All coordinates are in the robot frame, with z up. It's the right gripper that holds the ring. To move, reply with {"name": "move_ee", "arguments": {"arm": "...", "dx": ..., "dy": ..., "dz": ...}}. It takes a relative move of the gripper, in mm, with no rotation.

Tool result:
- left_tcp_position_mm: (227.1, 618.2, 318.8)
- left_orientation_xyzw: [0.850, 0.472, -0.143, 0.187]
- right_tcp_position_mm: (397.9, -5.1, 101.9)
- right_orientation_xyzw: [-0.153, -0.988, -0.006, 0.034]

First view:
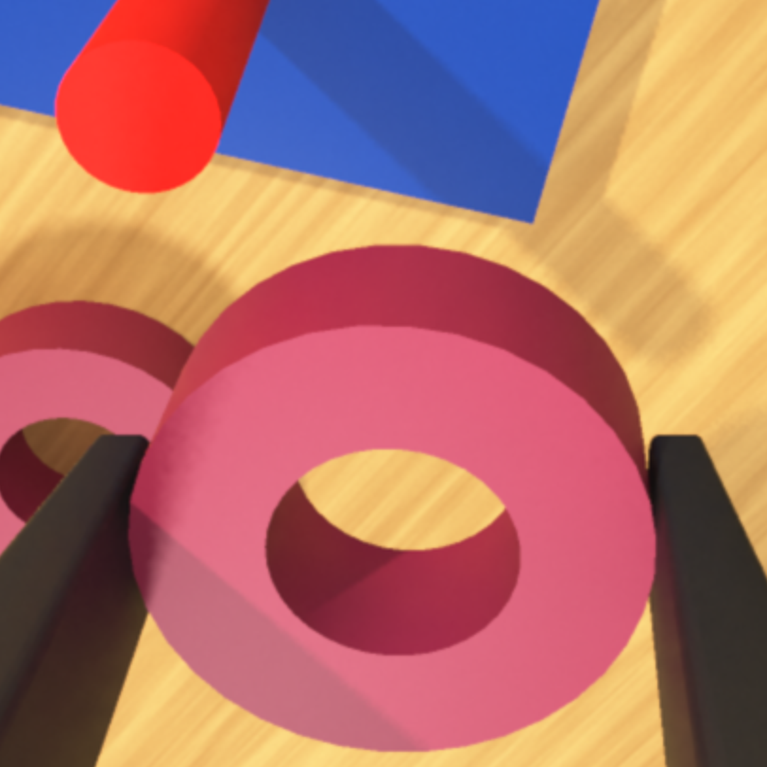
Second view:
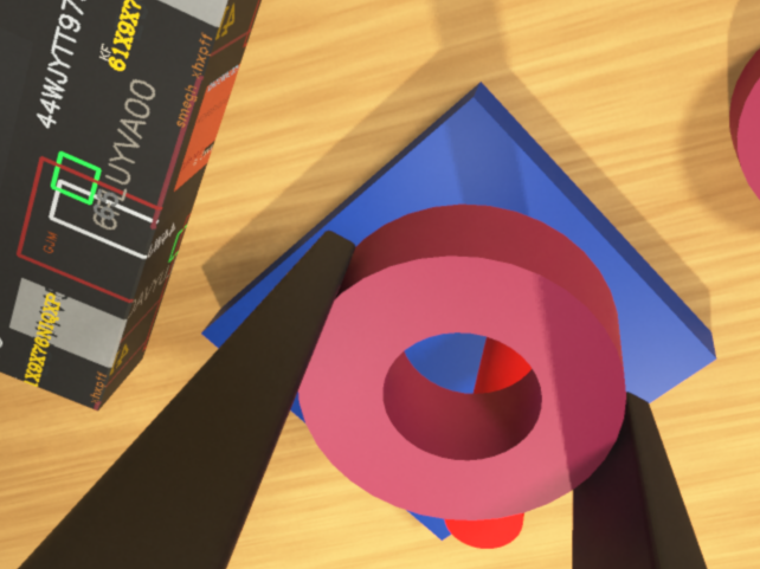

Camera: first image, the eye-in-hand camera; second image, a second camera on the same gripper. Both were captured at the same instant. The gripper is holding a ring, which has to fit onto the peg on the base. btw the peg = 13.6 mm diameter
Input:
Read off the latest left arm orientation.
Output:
[0.850, 0.472, -0.143, 0.187]
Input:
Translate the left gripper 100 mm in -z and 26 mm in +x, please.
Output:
{"name": "move_ee", "arguments": {"arm": "left", "dx": 26.0, "dy": 0.0, "dz": -100.0}}
